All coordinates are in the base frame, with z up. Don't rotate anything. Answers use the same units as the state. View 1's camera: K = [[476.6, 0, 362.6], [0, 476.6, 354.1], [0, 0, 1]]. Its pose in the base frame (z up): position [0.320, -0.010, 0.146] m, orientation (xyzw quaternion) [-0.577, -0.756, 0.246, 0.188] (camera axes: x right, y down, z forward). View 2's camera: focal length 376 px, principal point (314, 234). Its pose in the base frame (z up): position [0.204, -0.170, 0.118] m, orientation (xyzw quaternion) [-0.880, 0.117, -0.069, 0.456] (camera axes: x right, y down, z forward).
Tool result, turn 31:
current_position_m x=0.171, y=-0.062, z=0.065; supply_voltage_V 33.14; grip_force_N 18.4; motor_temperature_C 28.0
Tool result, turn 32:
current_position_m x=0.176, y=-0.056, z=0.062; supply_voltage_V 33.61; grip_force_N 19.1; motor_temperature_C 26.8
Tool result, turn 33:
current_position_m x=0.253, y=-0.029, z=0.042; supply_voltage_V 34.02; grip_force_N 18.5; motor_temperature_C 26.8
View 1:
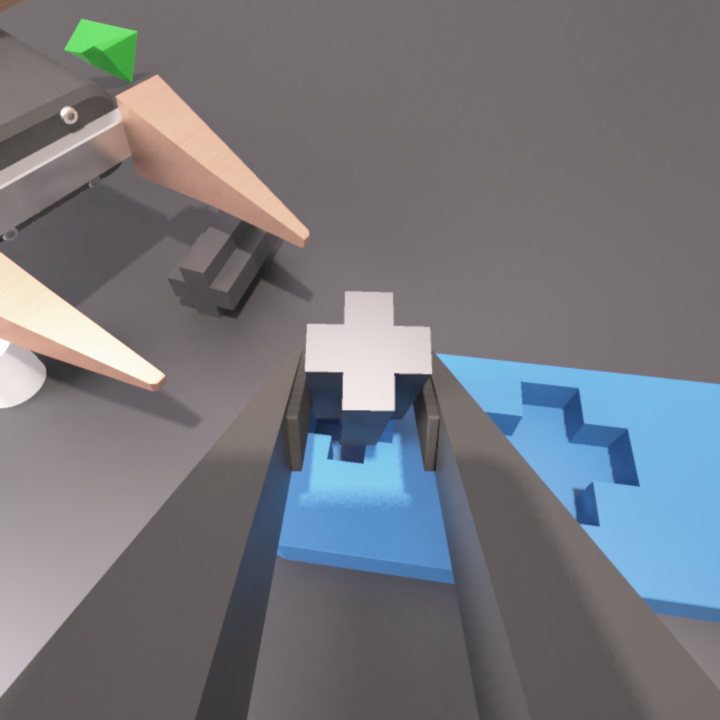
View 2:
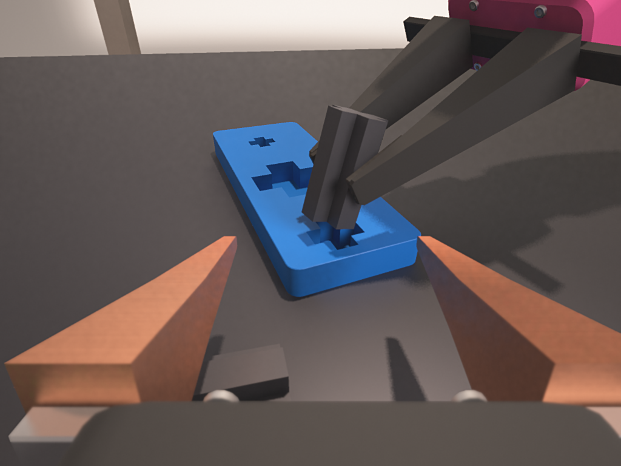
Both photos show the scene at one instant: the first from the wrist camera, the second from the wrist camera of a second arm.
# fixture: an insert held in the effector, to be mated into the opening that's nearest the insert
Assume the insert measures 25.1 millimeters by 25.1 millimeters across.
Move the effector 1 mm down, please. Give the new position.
x=0.253, y=-0.029, z=0.041

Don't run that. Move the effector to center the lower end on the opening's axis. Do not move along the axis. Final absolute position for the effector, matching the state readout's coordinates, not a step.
x=0.256, y=-0.031, z=0.042

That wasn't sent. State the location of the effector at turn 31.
x=0.171, y=-0.062, z=0.065
